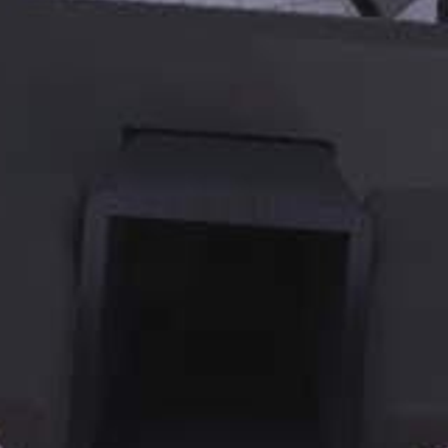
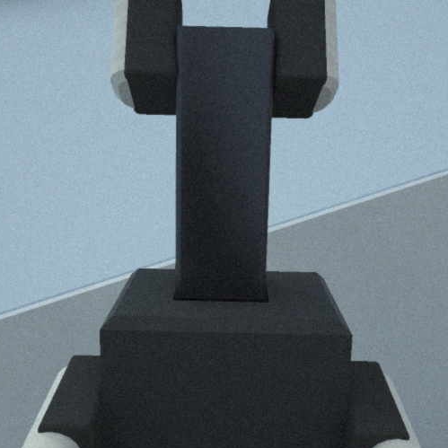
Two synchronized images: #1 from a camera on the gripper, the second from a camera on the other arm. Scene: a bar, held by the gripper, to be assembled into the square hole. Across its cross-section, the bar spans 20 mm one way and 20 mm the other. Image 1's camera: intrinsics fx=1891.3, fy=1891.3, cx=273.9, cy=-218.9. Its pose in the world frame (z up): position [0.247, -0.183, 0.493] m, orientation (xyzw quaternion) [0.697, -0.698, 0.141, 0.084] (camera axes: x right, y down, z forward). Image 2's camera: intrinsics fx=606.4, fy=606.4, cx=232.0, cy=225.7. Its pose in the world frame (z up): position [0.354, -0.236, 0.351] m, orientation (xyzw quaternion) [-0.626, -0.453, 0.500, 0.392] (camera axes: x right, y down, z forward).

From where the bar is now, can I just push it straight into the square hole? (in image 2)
Yes. It's lined up and straight, so slide it straight in.

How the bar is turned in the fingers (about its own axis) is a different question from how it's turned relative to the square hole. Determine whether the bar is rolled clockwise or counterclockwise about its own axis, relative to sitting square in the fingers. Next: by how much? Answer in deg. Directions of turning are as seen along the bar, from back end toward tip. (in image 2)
1.8 degrees clockwise
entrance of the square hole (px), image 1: (221, 242)
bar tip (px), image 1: (222, 241)
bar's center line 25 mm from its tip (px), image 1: (221, 278)
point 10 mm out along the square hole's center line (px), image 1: (220, 255)
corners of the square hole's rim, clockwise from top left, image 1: (122, 126), (335, 141), (320, 359), (105, 344)
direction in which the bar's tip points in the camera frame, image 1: [-0.02, 0.11, 0.99]
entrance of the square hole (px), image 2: (221, 286)
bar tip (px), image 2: (220, 285)
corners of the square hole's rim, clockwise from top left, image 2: (180, 273), (264, 274), (269, 302), (172, 300)
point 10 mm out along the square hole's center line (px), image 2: (222, 245)
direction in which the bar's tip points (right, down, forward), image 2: [-0.02, 0.98, 0.21]
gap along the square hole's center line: 0 mm
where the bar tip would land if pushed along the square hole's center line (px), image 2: (220, 286)
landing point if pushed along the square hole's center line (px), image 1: (222, 240)
